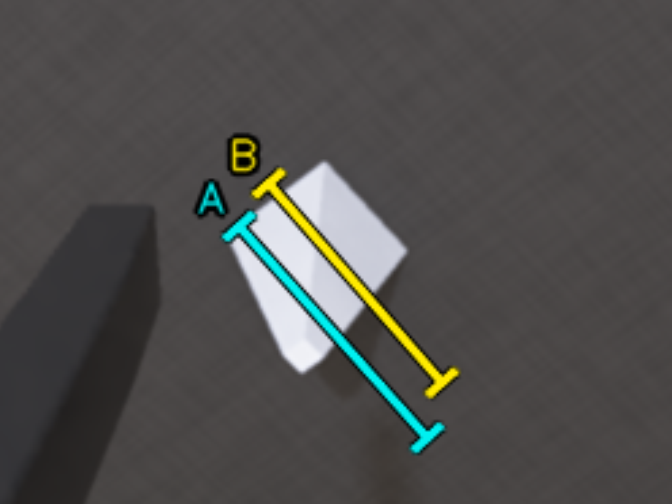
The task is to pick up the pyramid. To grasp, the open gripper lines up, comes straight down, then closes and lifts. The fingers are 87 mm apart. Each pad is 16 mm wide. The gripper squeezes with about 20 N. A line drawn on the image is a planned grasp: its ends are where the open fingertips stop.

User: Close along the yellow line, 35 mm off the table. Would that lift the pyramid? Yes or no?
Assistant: Yes
